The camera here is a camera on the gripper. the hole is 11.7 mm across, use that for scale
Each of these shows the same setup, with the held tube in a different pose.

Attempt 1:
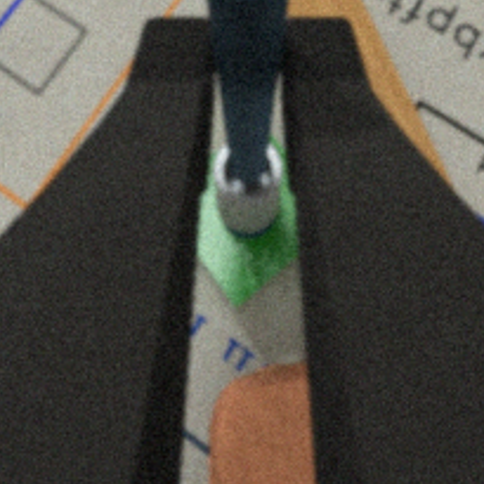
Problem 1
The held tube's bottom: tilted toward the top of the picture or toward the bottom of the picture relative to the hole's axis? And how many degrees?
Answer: 0 degrees
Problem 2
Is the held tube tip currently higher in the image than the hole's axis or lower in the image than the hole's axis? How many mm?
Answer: 0.0 mm
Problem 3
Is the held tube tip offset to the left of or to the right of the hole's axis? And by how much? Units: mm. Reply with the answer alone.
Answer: 0.0 mm

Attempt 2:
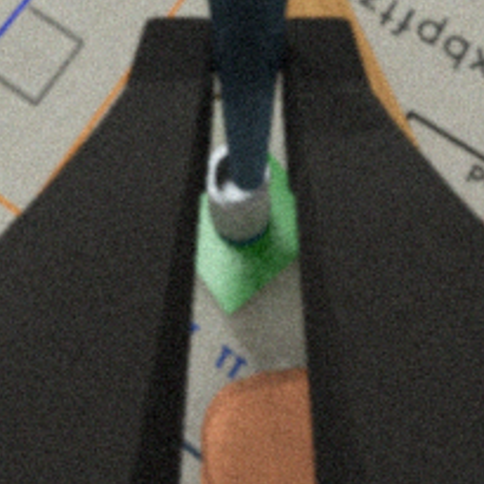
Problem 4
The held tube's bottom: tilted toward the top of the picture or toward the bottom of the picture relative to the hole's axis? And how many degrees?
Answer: 0 degrees
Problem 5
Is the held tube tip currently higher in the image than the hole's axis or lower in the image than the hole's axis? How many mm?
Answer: 1.3 mm lower
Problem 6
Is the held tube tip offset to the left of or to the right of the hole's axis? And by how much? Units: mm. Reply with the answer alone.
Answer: 2.6 mm right

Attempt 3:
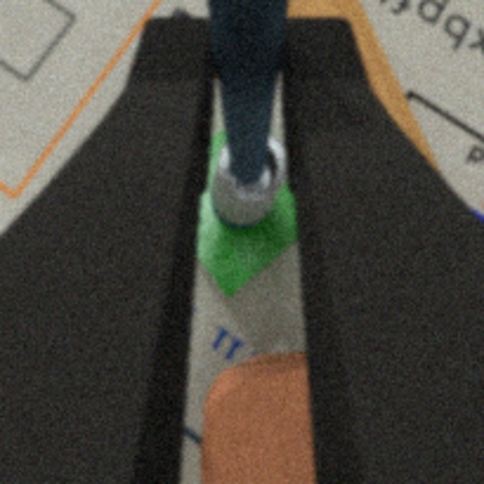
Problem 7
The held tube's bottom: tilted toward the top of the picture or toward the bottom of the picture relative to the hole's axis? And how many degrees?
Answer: 1 degree down
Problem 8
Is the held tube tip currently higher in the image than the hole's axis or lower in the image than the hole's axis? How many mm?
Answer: 0.5 mm lower
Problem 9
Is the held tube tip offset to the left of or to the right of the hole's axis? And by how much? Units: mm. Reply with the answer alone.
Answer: 1.3 mm left

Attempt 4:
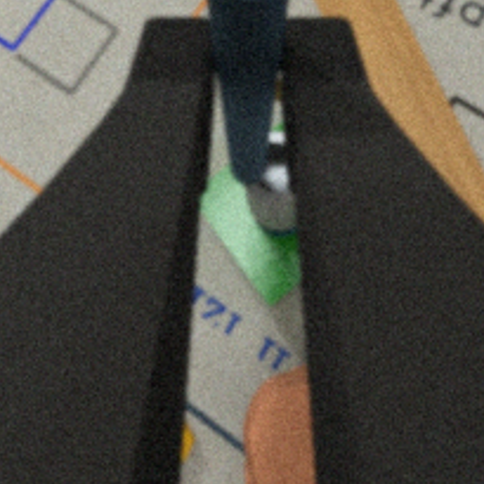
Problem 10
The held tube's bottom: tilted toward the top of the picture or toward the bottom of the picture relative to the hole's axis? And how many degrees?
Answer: 0 degrees
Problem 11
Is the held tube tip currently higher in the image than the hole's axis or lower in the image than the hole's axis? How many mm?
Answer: 0.3 mm lower
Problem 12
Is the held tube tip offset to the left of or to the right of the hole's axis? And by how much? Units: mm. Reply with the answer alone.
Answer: 5.9 mm left

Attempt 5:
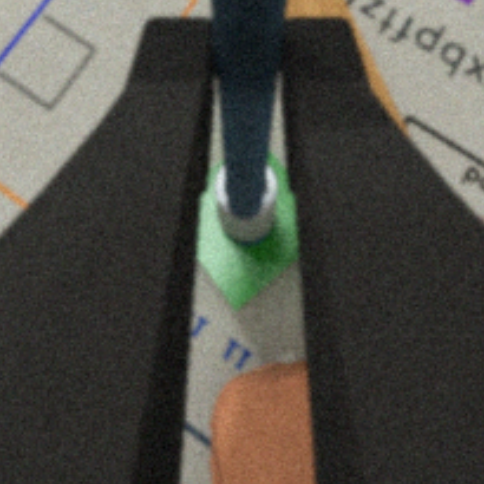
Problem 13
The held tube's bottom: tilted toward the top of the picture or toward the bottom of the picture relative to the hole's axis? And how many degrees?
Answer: 5 degrees down
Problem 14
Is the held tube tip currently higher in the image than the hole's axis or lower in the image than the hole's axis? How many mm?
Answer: 6.3 mm lower
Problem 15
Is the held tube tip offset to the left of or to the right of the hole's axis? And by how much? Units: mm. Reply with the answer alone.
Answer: 0.2 mm left

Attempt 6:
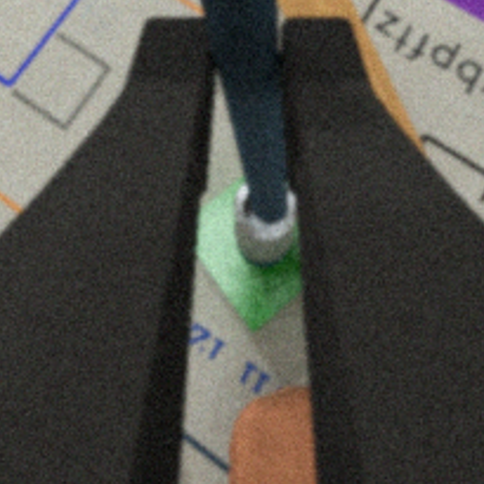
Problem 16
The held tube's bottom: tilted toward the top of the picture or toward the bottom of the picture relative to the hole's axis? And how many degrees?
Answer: 4 degrees down
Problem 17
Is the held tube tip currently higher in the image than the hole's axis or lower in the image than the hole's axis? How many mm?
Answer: 2.8 mm lower
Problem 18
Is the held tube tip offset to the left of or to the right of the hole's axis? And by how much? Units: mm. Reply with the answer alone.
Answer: 0.8 mm right

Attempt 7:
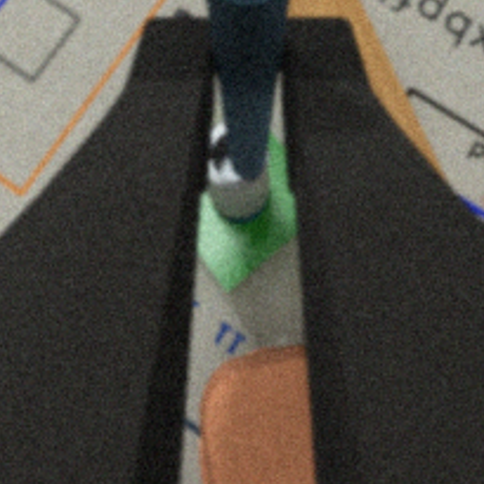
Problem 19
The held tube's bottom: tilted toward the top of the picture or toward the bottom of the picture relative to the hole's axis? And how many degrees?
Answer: 0 degrees
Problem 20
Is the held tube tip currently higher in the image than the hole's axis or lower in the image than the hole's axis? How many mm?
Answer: 2.3 mm lower
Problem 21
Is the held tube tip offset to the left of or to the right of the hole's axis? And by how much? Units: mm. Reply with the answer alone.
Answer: 3.0 mm right

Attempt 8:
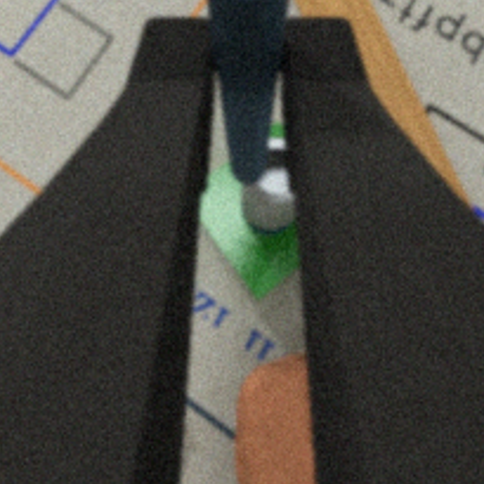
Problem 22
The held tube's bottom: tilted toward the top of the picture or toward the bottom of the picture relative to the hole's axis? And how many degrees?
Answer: 0 degrees
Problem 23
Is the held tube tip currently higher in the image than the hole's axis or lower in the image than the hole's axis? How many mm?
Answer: 2.2 mm lower
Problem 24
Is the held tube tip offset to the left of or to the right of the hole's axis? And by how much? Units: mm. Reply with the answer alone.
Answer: 7.5 mm left
